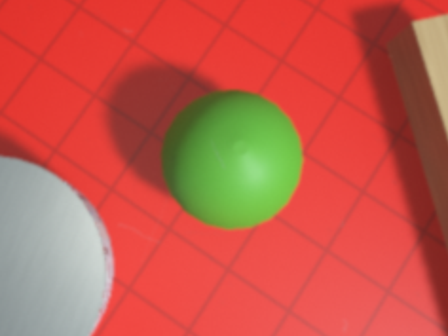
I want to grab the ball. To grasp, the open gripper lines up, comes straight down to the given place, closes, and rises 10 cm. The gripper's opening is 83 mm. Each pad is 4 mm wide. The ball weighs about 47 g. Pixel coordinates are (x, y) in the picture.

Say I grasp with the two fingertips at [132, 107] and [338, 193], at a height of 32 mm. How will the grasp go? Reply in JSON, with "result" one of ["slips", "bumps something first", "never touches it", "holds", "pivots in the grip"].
{"result": "holds"}
